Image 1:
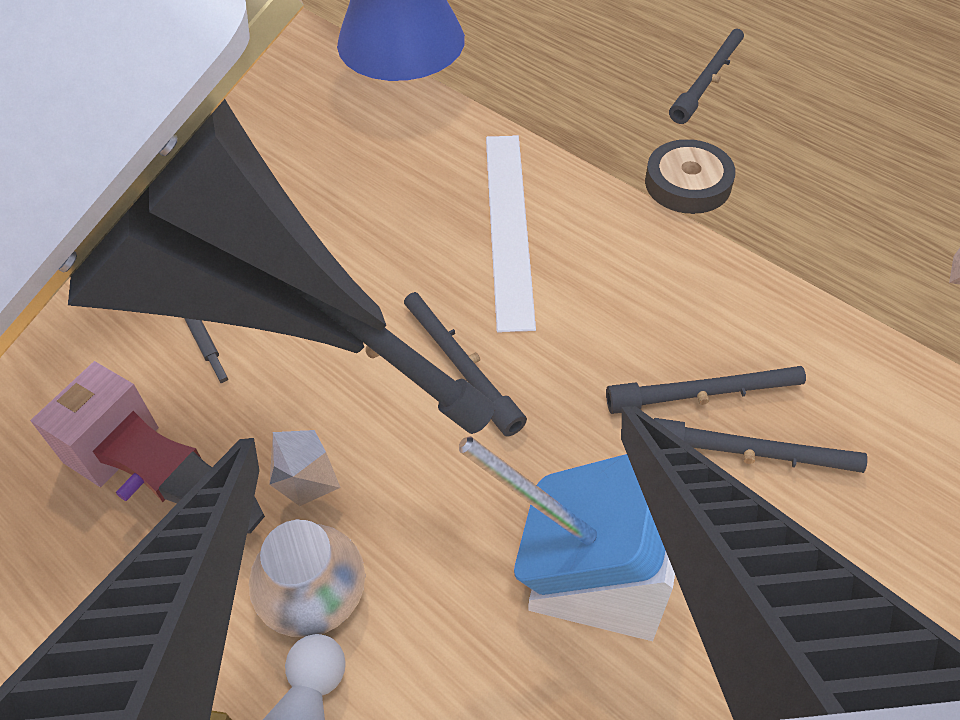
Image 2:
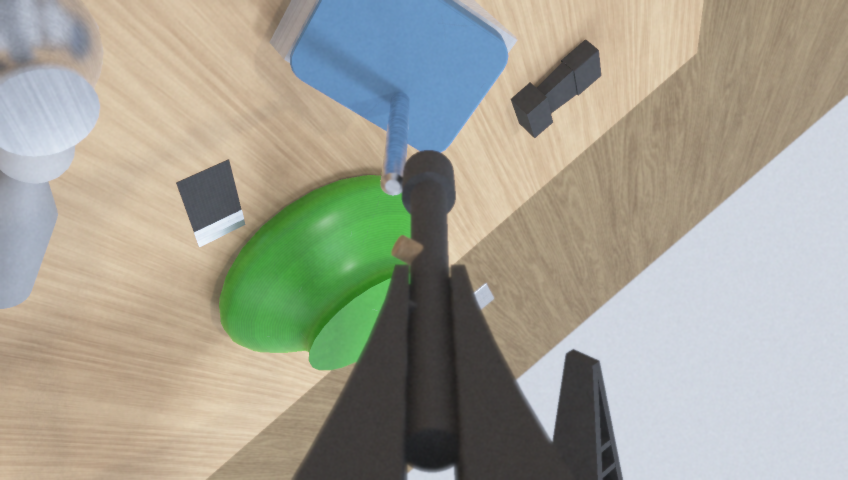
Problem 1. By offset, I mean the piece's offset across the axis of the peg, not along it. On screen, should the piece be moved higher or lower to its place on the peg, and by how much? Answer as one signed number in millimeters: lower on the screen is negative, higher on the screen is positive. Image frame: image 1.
-9 mm
